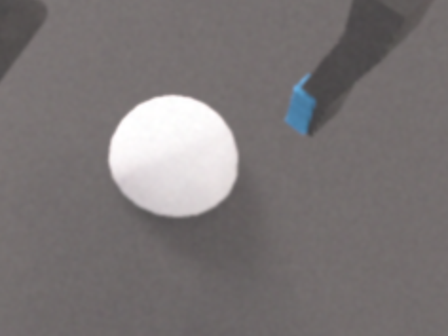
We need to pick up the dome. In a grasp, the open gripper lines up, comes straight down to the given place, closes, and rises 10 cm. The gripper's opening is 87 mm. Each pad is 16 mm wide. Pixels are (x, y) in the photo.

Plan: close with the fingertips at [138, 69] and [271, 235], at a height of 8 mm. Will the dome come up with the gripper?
Yes
